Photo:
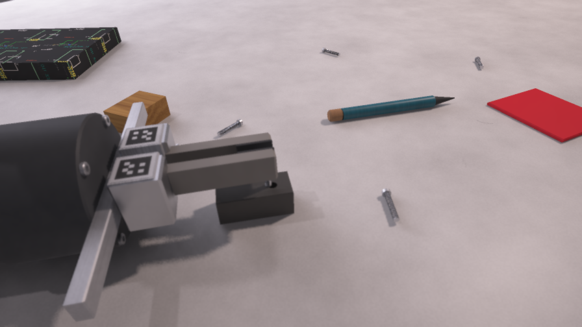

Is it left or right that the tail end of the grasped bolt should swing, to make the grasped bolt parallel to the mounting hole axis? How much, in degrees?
Can't tell exactly from this view: somewhere between 33° left and 11° right. I'd look again from closer, or from another side.
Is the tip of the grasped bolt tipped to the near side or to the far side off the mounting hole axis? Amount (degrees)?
Can't tell exactly from this view: probably between 39° to the near side and 10° to the far side. I'd look again from closer, or from another side.
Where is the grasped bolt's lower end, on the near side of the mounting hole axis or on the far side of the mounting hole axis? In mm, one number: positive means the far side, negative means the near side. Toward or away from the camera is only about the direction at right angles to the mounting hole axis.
0
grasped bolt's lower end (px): [268, 184]
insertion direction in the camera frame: [0.03, 0.79, 0.61]
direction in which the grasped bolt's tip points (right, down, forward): [0.05, 0.78, 0.62]
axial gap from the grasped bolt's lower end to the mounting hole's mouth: 0 mm
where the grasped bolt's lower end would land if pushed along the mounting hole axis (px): [268, 185]
